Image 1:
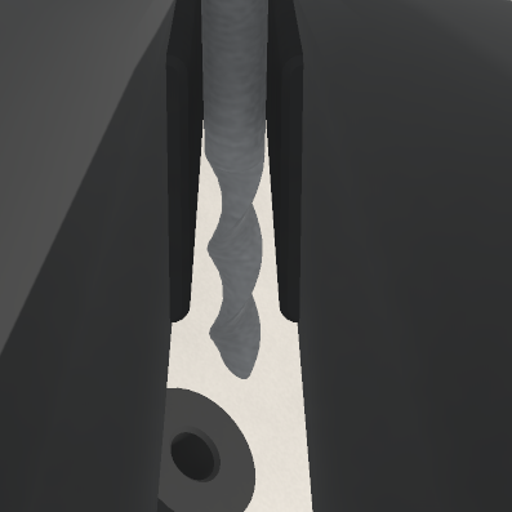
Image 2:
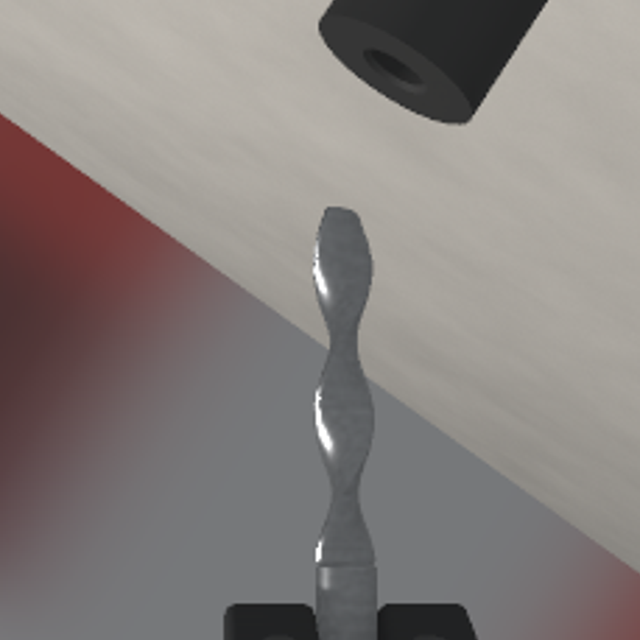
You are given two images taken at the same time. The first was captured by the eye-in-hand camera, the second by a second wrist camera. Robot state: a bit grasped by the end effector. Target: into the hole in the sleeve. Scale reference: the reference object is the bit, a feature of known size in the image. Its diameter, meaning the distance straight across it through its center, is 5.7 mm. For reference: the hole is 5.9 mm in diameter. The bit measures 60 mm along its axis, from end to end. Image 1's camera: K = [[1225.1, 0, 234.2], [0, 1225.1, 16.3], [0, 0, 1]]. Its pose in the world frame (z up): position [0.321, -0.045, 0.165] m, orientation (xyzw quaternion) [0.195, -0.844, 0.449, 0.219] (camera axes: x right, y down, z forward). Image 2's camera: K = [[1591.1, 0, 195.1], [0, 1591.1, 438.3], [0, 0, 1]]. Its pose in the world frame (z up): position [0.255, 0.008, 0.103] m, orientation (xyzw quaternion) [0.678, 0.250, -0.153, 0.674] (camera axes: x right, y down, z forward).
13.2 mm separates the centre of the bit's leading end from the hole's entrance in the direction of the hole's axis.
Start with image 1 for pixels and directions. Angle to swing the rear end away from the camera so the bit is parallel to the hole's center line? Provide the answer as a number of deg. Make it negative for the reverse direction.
24
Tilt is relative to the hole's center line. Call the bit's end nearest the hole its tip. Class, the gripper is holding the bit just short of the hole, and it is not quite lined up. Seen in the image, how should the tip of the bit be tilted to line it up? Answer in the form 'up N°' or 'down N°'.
up 24°
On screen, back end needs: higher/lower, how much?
Lower, 24°
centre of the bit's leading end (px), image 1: (234,359)
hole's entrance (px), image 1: (194,453)
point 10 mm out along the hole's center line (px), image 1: (242,409)
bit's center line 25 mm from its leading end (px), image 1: (234,211)
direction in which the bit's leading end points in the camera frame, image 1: [0.00, 0.77, 0.64]
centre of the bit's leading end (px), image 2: (342,213)
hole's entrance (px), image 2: (394,71)
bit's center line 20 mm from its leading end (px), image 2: (344,421)
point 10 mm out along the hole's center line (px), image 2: (336,160)
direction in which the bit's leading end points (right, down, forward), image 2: [0.00, -0.99, 0.11]
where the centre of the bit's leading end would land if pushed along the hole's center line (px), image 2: (416,98)
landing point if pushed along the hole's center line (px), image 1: (173,419)
